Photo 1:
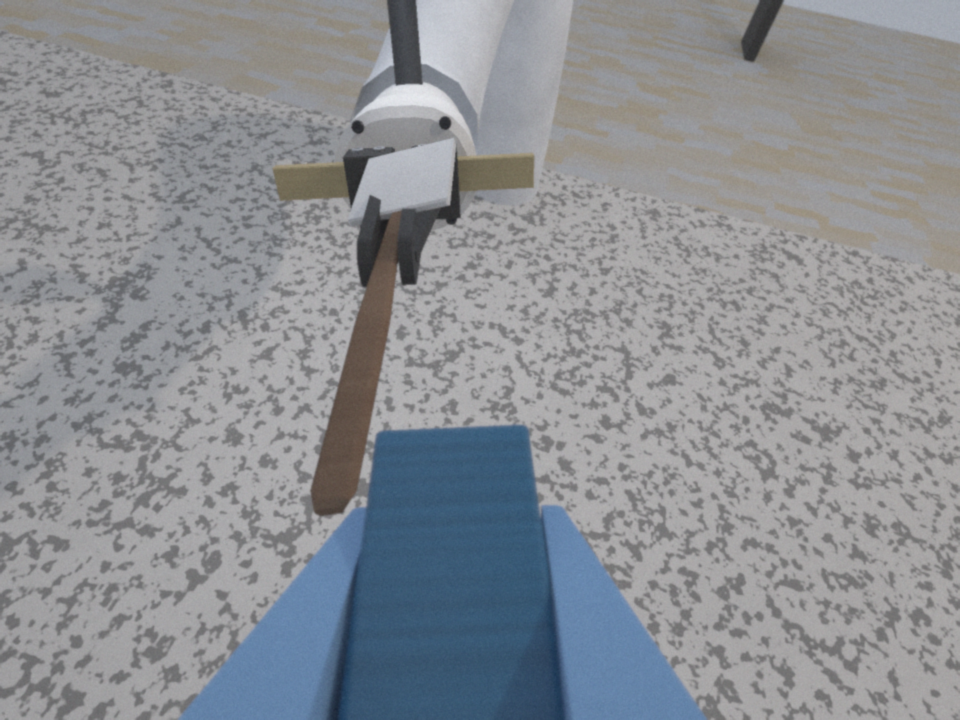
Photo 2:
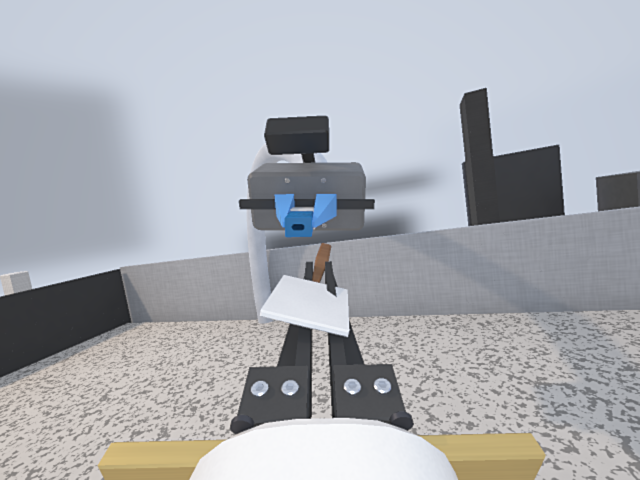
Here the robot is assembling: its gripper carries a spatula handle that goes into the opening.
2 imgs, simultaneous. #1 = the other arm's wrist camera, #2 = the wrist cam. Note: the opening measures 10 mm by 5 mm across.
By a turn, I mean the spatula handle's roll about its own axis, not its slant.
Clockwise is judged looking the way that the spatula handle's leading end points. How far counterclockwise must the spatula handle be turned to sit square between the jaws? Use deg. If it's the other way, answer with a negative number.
13
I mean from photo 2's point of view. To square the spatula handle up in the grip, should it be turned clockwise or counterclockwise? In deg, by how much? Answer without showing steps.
13° counterclockwise
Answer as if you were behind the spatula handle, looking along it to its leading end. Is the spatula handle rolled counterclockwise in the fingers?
no
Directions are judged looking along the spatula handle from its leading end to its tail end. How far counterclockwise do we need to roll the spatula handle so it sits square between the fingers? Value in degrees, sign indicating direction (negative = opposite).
-13
